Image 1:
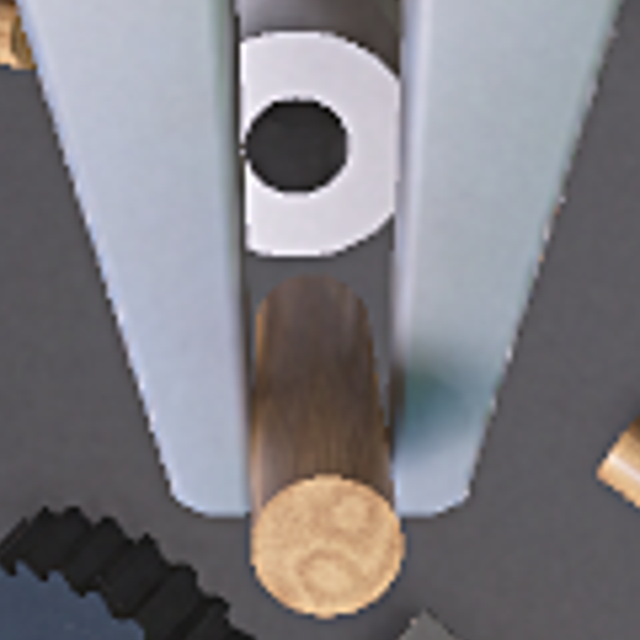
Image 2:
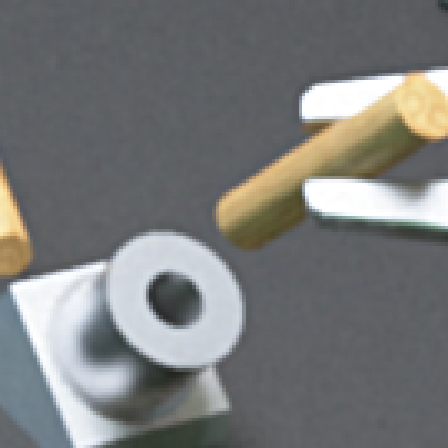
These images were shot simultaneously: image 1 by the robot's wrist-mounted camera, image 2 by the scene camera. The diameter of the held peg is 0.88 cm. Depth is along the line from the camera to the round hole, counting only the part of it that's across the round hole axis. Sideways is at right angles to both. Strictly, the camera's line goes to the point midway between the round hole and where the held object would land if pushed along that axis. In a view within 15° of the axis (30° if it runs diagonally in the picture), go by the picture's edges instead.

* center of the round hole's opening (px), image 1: (296, 146)
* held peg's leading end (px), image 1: (312, 327)
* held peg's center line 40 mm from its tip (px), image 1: (326, 535)
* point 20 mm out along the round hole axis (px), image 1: (297, 230)
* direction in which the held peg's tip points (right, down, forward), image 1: [-0.02, -0.52, 0.86]
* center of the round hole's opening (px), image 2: (175, 299)
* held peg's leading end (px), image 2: (244, 221)
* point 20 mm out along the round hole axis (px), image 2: (232, 249)
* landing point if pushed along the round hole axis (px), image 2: (153, 302)
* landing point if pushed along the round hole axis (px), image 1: (309, 182)

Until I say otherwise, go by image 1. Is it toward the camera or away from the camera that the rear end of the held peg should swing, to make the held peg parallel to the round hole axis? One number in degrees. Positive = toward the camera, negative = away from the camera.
-7

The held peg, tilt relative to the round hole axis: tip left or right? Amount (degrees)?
left, 1°

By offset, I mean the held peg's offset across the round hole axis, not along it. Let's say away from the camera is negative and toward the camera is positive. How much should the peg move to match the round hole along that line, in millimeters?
+4 mm

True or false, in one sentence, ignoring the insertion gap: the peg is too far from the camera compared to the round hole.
True, it is too far from the camera.
